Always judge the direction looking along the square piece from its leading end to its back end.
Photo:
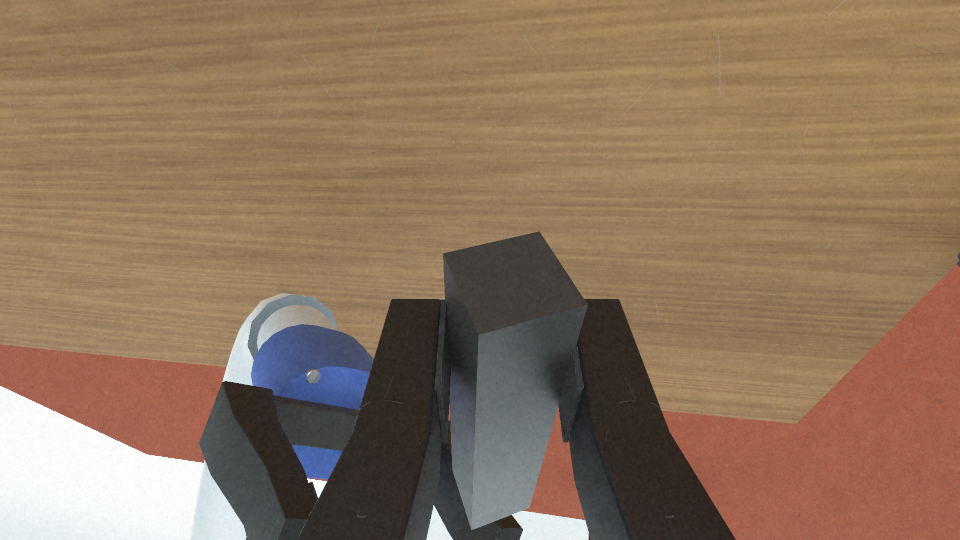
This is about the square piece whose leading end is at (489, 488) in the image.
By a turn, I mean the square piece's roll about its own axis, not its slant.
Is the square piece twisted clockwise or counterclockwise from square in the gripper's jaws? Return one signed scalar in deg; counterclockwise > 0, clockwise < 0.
-20
